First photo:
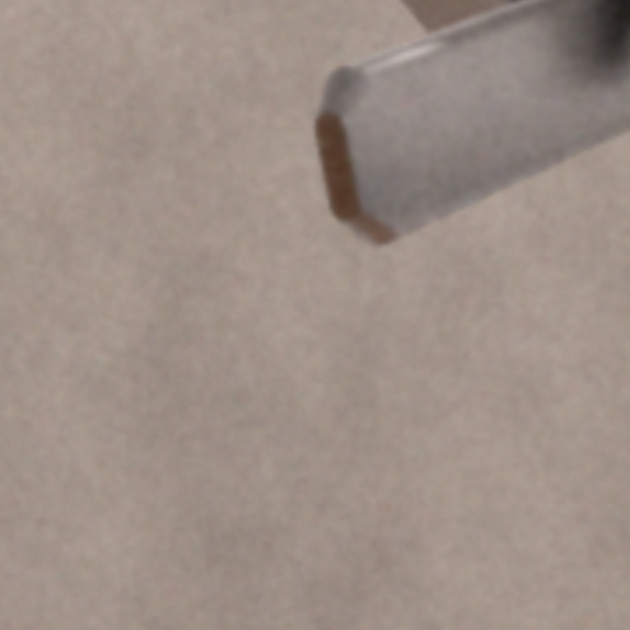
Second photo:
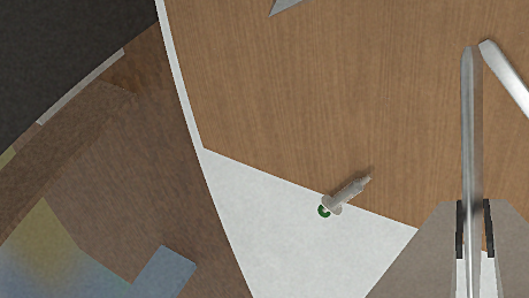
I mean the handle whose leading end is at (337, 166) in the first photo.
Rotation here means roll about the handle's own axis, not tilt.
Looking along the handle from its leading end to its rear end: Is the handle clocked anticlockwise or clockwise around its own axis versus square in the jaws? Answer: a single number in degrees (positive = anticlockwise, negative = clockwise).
-19.3
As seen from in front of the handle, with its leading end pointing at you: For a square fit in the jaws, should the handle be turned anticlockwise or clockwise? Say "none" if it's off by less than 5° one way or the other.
Anticlockwise
